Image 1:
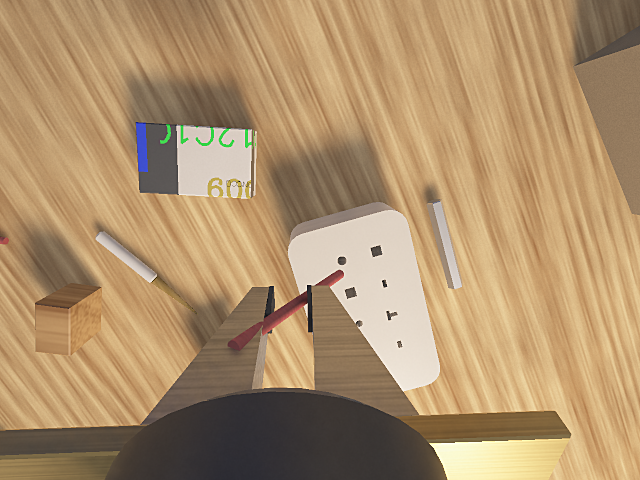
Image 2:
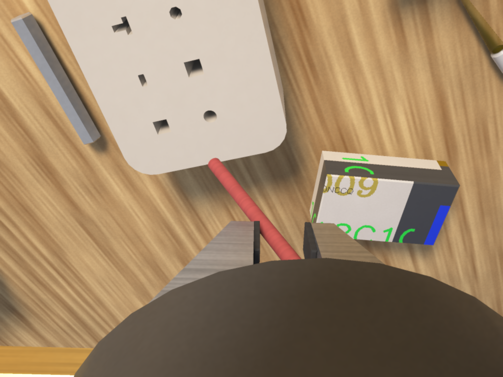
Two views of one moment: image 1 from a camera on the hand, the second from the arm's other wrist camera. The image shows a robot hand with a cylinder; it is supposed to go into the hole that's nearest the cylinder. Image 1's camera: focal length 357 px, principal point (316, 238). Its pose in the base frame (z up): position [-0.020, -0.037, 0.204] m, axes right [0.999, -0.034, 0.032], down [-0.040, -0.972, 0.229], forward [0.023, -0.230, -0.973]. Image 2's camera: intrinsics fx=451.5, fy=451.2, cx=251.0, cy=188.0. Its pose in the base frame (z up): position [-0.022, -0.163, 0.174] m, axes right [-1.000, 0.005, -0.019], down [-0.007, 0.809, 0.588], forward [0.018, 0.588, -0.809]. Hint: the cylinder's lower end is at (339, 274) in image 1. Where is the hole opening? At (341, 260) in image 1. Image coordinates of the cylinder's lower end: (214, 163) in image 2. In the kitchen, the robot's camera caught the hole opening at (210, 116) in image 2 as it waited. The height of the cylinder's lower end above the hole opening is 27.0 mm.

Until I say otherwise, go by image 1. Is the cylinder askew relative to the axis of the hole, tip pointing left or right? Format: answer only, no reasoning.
right
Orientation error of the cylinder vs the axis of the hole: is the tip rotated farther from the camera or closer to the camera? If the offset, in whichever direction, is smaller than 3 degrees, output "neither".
farther
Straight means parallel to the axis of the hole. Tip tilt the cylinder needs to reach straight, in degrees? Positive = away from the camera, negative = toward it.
-10°
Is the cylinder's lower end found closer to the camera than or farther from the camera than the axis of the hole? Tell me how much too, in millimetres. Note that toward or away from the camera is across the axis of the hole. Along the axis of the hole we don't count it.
3 mm closer
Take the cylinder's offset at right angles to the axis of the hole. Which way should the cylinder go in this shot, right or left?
It should go right.
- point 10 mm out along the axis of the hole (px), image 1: (344, 266)
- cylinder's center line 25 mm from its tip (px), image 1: (313, 292)
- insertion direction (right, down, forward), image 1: [-0.03, -0.23, 0.97]
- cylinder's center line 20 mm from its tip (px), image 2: (243, 200)
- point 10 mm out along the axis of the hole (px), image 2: (207, 130)
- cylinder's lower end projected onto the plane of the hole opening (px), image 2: (220, 122)
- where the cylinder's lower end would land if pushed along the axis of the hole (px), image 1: (334, 256)
